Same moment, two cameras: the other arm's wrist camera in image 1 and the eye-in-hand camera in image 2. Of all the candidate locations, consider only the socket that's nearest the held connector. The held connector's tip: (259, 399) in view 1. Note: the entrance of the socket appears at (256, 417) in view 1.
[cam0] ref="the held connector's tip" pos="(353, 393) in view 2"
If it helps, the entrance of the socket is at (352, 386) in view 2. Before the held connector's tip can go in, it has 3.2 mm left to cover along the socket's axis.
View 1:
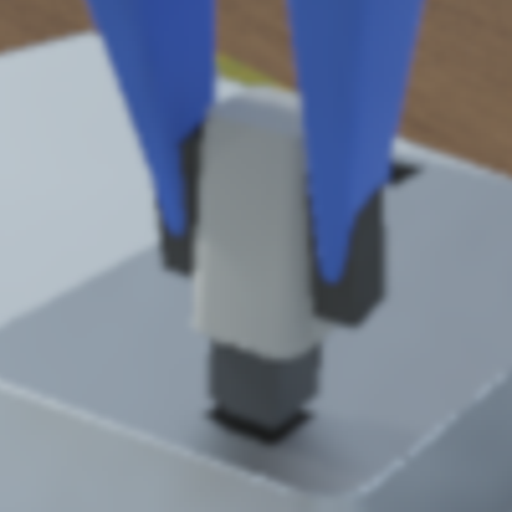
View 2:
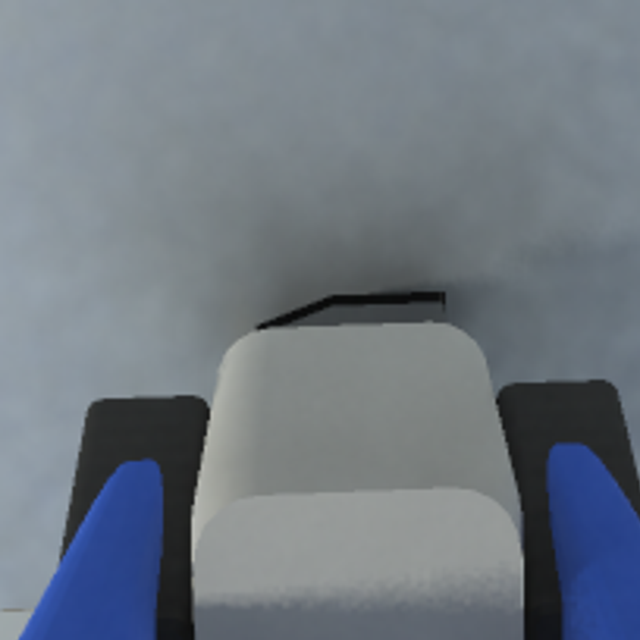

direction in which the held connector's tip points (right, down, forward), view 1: [-0.05, 0.87, 0.49]
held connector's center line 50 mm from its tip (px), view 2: (359, 630)
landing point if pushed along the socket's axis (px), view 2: (352, 382)
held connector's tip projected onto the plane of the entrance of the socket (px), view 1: (257, 416)
